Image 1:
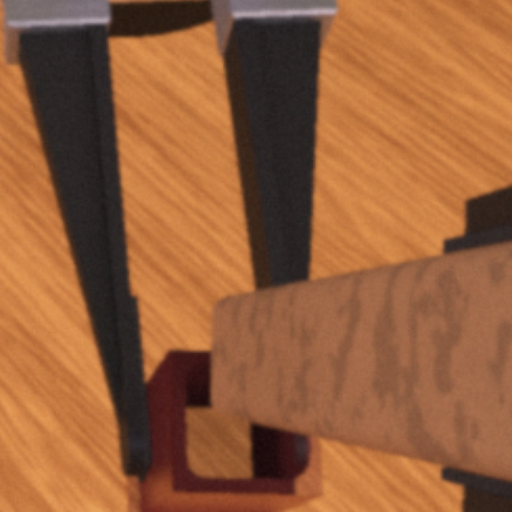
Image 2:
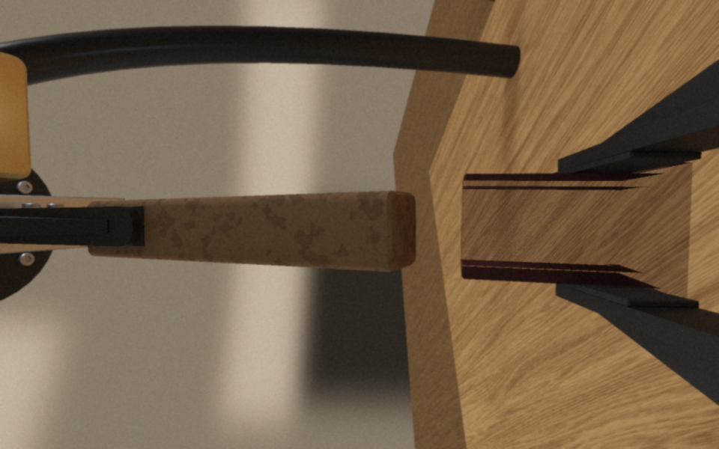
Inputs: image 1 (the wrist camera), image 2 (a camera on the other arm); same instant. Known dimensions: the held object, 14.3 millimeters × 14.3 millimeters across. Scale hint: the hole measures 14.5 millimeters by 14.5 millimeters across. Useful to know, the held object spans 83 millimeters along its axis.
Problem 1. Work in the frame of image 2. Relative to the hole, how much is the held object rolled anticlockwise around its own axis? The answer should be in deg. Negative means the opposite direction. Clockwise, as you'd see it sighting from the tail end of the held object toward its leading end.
0

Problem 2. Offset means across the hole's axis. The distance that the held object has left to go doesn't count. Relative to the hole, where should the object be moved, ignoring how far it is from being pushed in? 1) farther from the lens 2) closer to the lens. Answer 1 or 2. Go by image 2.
1

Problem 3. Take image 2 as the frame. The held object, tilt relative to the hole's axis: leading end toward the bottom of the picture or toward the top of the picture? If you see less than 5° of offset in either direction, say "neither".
neither

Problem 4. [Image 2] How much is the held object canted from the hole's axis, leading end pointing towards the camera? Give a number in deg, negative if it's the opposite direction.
13

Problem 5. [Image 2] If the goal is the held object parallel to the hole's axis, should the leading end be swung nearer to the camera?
No
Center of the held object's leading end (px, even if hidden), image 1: (271, 357)
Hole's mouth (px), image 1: (245, 420)
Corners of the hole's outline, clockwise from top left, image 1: (184, 363), (301, 364), (307, 479), (188, 477)
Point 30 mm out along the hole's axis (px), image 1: (310, 368)
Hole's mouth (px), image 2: (461, 224)
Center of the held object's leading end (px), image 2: (404, 230)
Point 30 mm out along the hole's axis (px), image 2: (313, 221)
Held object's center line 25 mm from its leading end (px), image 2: (292, 229)
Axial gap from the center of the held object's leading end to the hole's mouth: 10.4 mm
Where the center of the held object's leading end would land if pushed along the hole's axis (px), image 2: (462, 231)
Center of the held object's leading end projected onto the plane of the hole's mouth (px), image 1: (251, 375)
